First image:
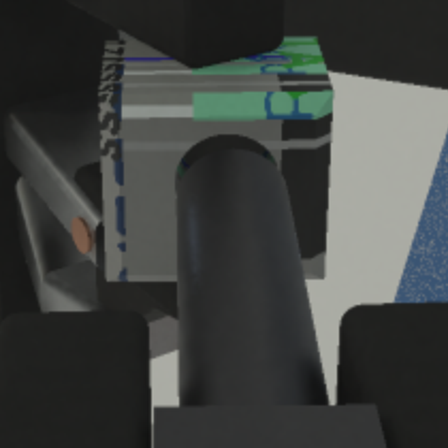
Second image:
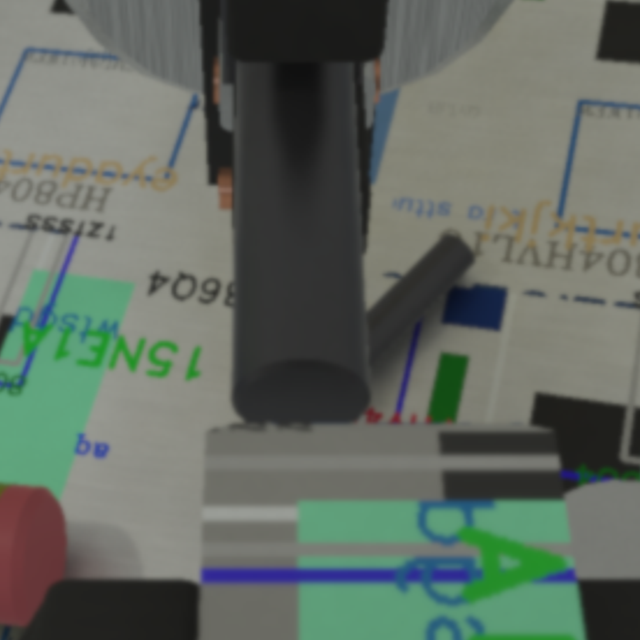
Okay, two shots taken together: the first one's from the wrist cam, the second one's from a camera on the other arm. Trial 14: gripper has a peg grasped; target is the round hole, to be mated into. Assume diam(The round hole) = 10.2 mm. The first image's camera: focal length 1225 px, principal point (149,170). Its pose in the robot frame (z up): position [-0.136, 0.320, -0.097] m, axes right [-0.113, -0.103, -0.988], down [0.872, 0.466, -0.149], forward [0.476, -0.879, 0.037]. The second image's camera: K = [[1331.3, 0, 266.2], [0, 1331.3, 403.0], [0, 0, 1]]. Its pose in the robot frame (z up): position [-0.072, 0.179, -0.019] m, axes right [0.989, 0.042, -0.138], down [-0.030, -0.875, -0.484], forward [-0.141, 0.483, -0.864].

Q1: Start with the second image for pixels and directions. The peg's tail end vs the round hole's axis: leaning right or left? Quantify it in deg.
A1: 0 degrees

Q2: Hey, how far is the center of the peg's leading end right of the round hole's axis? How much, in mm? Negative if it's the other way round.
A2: -2.6
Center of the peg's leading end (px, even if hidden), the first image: (231,197)
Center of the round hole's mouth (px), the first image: (227,182)
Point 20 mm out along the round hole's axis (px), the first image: (238,289)
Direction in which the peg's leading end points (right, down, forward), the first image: [0.01, -0.43, 0.90]
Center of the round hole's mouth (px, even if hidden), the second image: (340,507)
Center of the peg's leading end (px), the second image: (300,405)
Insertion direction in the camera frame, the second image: [0.00, 0.83, -0.56]
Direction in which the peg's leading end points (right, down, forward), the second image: [0.00, 0.83, -0.56]
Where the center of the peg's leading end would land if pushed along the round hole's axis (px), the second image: (302,507)
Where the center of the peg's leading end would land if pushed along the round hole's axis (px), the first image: (227,158)

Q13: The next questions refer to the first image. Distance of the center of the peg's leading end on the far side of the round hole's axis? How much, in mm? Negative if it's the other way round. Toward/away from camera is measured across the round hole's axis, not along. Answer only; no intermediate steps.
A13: -2.6
